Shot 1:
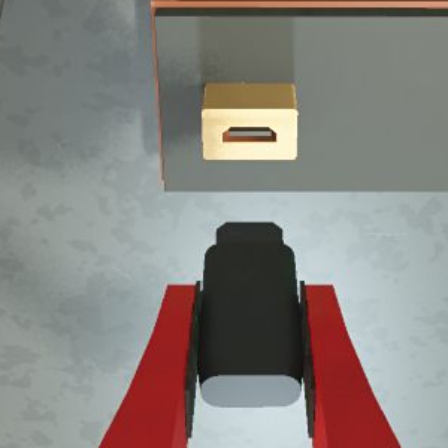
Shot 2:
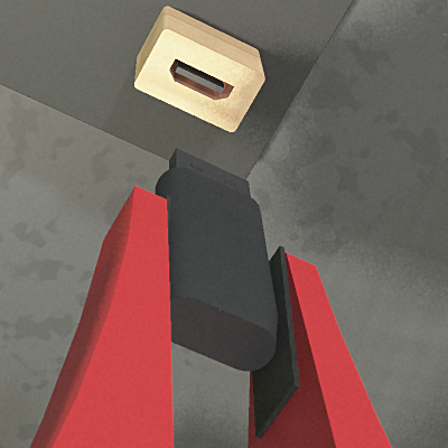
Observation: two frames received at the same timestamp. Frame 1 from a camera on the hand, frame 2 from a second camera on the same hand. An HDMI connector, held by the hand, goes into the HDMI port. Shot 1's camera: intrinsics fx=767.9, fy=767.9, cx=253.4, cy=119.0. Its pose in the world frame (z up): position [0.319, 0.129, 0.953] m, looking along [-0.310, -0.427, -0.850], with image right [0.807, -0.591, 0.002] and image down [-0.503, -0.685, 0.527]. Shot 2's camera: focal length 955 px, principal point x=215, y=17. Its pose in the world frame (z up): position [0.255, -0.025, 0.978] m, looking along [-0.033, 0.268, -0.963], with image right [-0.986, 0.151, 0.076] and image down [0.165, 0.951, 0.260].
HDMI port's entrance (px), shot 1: x=249, y=134
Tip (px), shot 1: x=249, y=230
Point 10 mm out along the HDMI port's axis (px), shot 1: x=249, y=154
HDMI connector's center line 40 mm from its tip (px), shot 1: x=250, y=373
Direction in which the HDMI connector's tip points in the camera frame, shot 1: [-0.01, -0.47, 0.88]
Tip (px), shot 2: x=206, y=174
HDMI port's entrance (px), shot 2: x=199, y=81
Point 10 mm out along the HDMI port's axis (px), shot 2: x=201, y=100
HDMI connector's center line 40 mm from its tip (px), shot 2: x=215, y=316
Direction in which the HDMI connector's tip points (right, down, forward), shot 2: [-0.04, -0.31, 0.95]
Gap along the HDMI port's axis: 41.6 mm
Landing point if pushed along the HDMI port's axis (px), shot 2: x=199, y=81
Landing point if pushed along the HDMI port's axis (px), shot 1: x=249, y=134
